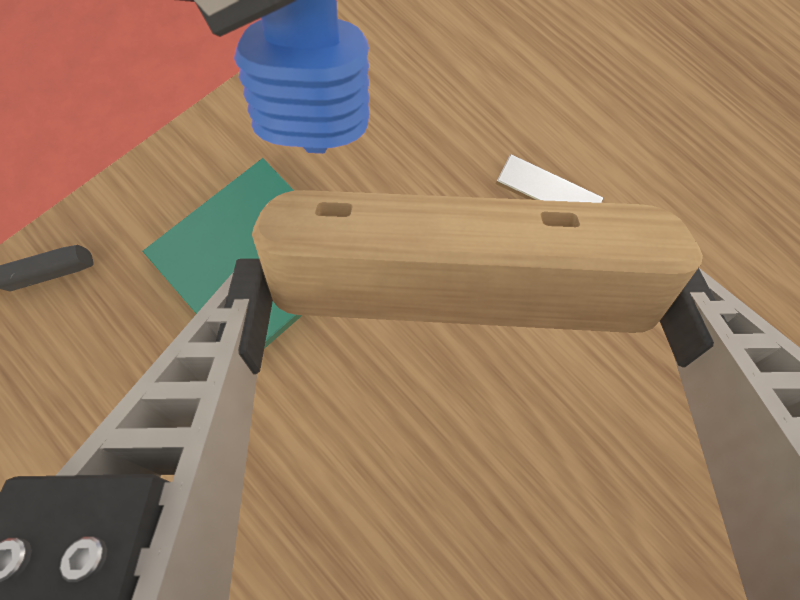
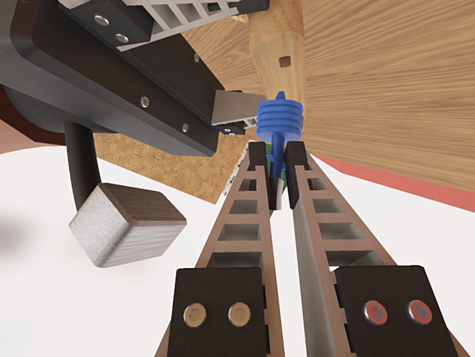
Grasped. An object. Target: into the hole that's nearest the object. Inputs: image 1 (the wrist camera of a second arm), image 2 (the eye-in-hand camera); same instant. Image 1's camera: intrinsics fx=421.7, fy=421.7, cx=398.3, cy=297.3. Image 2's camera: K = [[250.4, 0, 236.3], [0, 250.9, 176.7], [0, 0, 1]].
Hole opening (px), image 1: (333, 209)
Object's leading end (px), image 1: (316, 149)
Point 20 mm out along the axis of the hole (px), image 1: (318, 88)
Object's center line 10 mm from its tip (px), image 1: (307, 83)
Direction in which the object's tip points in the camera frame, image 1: [-0.05, 0.58, 0.81]
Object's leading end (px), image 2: (281, 92)
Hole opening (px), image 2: (285, 62)
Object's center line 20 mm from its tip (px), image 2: (277, 152)
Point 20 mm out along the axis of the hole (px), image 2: (287, 117)
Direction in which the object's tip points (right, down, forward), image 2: [0.09, -0.99, 0.09]
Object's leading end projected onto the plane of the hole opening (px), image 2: (280, 60)
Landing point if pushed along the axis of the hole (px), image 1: (326, 214)
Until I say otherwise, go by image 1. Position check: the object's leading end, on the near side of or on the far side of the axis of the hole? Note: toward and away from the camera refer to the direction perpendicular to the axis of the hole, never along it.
Near side
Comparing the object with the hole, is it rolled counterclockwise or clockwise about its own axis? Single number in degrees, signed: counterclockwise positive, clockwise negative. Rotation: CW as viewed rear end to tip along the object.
2
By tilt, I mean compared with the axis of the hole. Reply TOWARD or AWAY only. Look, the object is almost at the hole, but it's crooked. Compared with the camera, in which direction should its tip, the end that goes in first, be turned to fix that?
TOWARD
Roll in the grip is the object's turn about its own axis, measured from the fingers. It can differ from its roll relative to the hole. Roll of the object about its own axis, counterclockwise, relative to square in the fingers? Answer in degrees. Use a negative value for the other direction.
18
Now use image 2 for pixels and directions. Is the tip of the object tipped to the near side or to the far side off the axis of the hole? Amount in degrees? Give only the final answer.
3° to the near side
